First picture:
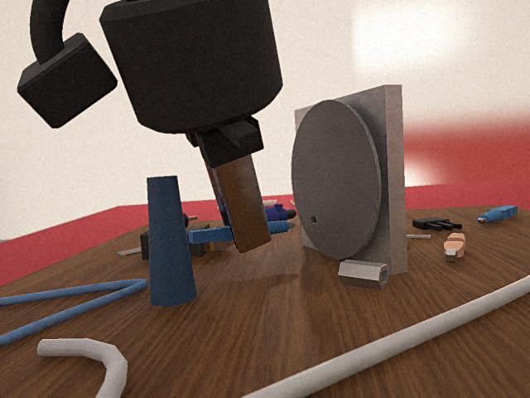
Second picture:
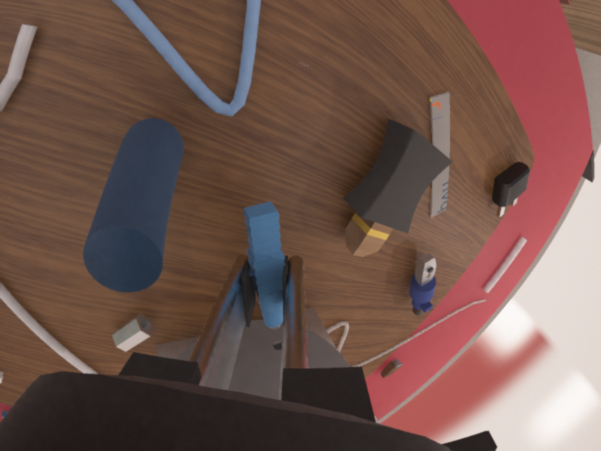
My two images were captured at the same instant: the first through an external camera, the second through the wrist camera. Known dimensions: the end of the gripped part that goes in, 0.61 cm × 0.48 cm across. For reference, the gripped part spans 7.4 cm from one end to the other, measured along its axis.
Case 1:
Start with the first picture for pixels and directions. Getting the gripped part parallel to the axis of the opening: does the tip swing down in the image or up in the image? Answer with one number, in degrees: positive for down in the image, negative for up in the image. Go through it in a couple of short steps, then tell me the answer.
Tip at (293, 225)
50 mm back along its center line: (226, 233)
If it were straight, that would be at (226, 235)
The difference has a component of 1.7 px up in the image
At about 1.54 px/mm, that's 1.7 / 1.54 = 1.1 mm
Its tail end leans asin(1.1 / 50) = 1° that way, so its tip points down in the image
Answer: -1
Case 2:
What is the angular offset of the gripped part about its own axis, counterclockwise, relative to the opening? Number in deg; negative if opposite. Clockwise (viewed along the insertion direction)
4
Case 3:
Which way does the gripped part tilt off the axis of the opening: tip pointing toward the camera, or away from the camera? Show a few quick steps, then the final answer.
If it were straight, the gripped part would be seen about 63° from end-on
It's seen about 61° from end-on
Its tail end leans 63 - 61 = 2° toward the camera, so its tip points away from the camera
Answer: away
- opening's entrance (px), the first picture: (313, 220)
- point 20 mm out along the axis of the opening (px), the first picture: (288, 224)
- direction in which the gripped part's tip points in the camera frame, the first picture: [0.90, -0.08, 0.42]
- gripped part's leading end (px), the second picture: (274, 327)
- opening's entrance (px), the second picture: (278, 344)
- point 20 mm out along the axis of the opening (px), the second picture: (276, 325)
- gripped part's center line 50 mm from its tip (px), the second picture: (266, 259)
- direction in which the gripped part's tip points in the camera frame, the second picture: [0.00, 0.80, 0.60]
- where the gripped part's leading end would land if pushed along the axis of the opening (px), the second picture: (276, 343)
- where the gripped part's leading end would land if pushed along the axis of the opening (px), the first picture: (314, 222)
